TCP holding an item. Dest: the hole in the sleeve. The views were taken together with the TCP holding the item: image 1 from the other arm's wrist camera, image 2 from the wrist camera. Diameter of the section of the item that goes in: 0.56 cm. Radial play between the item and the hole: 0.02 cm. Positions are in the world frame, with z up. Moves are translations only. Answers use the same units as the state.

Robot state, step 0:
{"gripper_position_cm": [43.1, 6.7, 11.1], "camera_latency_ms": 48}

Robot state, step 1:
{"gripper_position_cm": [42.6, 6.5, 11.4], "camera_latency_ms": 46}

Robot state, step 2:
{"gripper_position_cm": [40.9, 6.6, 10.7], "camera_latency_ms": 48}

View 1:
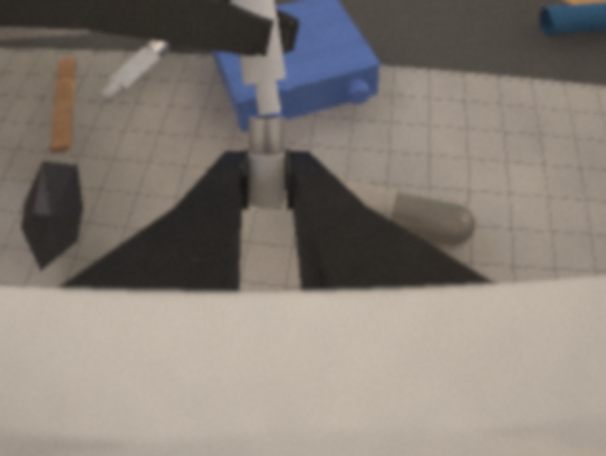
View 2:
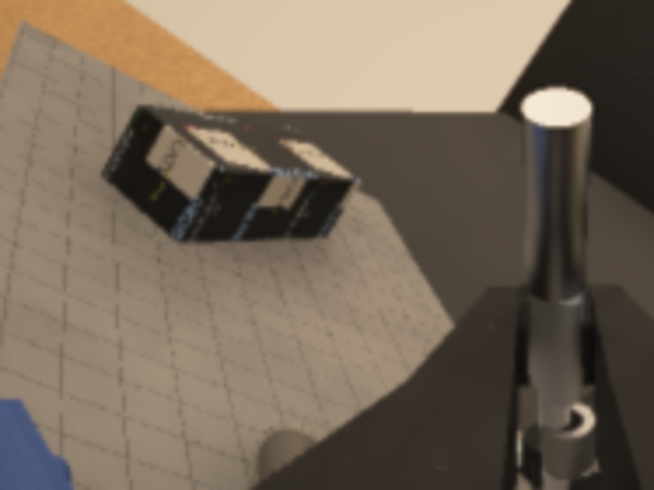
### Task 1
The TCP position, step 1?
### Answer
[42.6, 6.5, 11.4]

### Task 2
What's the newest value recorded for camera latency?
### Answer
48 ms

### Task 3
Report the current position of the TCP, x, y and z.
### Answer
[40.9, 6.6, 10.7]
